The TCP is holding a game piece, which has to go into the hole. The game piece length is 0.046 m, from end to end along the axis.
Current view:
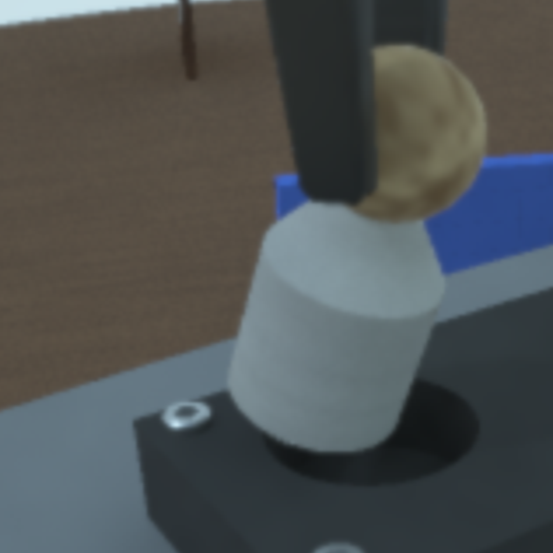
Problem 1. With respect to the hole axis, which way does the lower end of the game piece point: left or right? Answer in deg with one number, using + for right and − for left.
-17
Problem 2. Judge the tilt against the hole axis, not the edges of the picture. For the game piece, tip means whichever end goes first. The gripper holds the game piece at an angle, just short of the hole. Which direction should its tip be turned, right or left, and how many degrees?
Right, 17 degrees
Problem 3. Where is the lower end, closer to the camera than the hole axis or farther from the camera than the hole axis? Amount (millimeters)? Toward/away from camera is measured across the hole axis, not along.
Closer, 1 mm
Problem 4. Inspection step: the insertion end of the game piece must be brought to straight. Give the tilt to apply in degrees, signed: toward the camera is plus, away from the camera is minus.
8°
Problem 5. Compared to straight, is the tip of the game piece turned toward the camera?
No
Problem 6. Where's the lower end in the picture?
[312, 396]
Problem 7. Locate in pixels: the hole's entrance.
[371, 426]
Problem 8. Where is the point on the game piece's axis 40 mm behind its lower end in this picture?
[405, 107]
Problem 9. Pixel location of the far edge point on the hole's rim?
[366, 375]
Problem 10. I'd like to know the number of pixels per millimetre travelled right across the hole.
7.9
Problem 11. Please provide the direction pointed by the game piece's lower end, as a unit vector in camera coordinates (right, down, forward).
[-0.26, 0.74, 0.62]
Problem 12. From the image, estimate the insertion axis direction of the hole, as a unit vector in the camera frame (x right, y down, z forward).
[0.04, 0.84, 0.54]
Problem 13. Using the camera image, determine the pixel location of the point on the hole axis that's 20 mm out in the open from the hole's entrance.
[365, 280]
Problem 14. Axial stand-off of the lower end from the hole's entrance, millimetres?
5 mm
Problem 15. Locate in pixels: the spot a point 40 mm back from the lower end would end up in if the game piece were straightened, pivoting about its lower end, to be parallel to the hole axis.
[292, 80]
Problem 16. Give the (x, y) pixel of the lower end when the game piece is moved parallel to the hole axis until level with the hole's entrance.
[315, 431]
